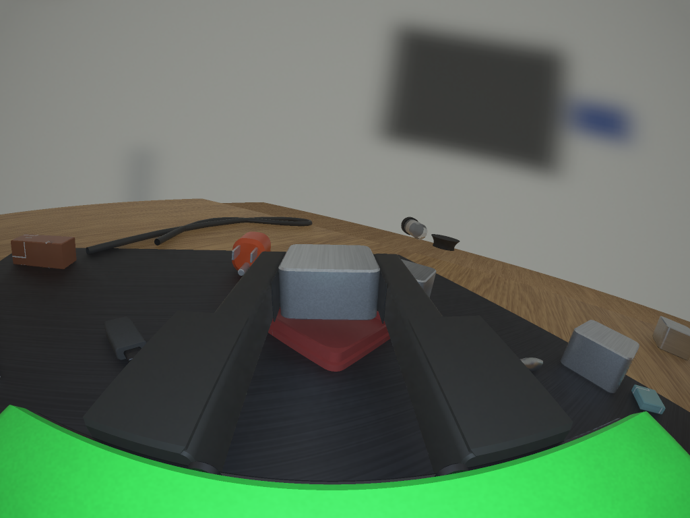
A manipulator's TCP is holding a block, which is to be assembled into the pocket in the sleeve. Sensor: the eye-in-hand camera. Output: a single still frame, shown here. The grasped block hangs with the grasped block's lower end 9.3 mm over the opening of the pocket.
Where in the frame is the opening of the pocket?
(329, 314)

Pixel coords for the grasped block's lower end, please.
(328, 300)

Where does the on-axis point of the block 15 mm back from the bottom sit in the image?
(329, 271)

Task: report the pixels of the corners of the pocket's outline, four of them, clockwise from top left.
(259, 307), (324, 288), (394, 319), (336, 352)

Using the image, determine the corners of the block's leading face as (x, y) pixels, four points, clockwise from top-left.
(292, 284), (365, 285), (375, 320), (281, 318)

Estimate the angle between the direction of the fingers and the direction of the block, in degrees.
90

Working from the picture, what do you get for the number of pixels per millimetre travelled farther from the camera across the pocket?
0.8

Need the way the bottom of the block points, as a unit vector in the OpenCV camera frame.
[-0.03, 0.96, 0.29]

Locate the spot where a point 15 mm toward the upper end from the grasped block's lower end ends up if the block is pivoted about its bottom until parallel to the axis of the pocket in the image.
(333, 271)

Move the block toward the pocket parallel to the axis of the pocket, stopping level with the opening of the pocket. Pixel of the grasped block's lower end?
(326, 317)

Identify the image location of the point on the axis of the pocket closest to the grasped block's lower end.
(331, 297)

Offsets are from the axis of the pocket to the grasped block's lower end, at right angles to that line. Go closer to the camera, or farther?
Farther.

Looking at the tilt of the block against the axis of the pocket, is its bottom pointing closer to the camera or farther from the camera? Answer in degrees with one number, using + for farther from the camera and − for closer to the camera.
1

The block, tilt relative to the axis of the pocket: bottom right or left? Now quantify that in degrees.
7 deg right

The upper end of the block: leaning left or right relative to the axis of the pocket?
Left
